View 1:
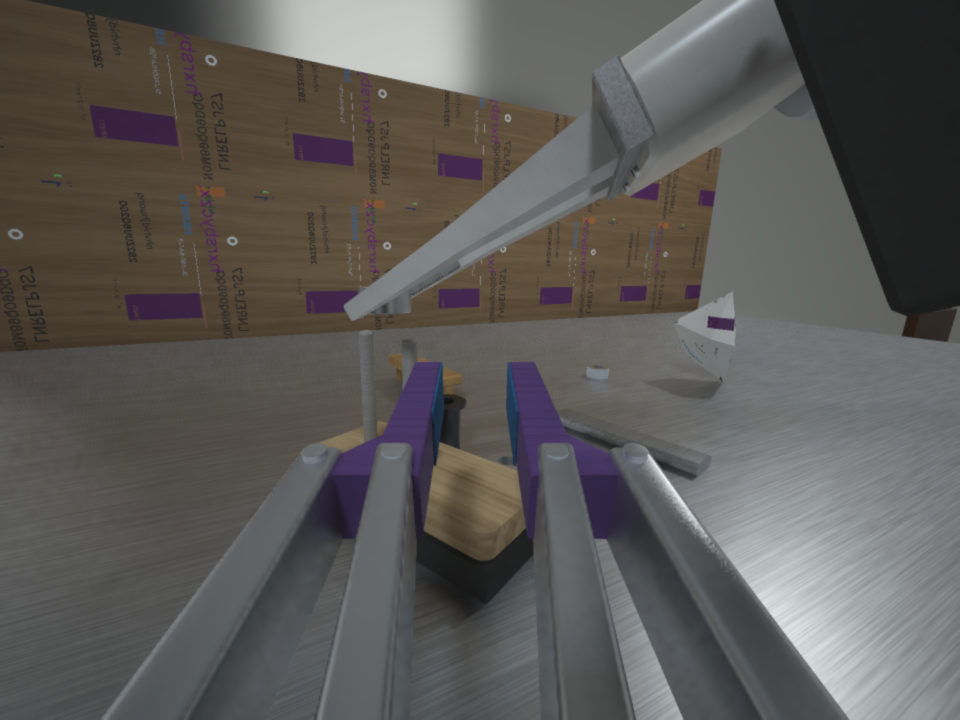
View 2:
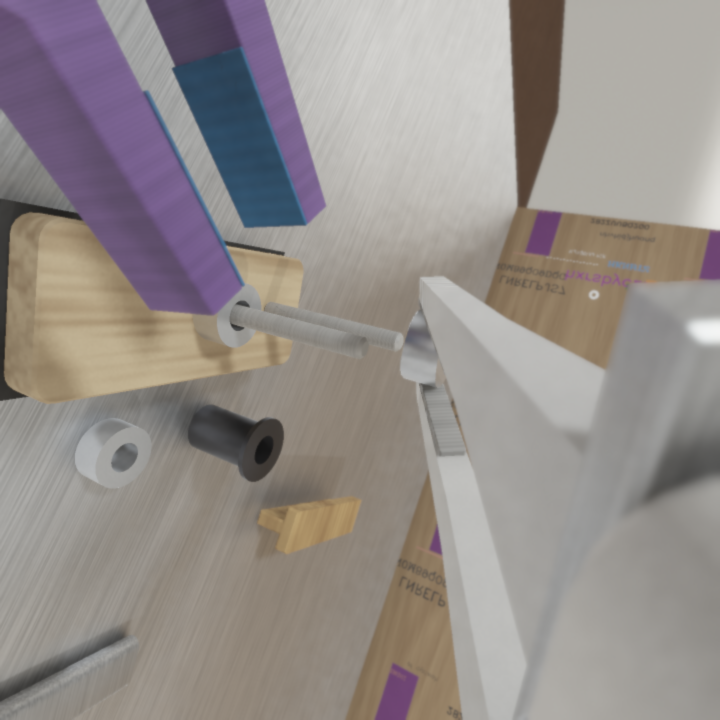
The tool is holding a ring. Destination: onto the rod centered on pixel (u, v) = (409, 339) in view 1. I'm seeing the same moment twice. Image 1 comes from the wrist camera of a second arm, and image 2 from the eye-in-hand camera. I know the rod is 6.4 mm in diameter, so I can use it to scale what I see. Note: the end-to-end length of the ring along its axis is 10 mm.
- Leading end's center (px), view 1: [385, 312]
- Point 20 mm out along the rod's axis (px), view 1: [408, 290]
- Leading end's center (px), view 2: [413, 343]
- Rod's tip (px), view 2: [365, 348]
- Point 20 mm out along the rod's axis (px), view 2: [431, 366]
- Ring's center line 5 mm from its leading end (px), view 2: [430, 347]
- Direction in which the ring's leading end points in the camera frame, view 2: [-0.90, -0.26, 0.36]
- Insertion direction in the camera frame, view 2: [-0.88, -0.24, 0.41]
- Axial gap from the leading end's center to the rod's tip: 10.4 mm
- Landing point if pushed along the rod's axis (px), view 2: [381, 335]
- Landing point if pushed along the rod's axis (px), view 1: [386, 337]
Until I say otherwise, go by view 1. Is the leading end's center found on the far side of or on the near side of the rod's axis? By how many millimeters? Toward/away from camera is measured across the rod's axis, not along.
Far side, 5.2 mm
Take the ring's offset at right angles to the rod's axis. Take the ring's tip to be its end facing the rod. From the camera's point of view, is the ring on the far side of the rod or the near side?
The far side
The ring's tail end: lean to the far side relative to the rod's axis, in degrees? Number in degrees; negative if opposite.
+3
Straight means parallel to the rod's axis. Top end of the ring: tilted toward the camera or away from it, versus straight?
Away
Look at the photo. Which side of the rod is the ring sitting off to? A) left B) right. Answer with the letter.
A
